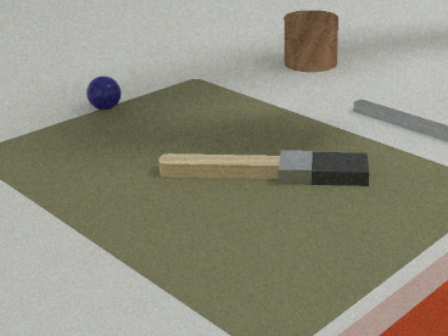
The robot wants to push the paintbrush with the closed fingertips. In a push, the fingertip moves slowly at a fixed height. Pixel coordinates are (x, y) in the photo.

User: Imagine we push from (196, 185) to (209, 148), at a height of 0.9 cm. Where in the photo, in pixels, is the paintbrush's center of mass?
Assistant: (277, 167)

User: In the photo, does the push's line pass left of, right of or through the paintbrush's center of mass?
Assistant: Left of it

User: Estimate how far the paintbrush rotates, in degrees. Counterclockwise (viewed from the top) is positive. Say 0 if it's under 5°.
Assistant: -26
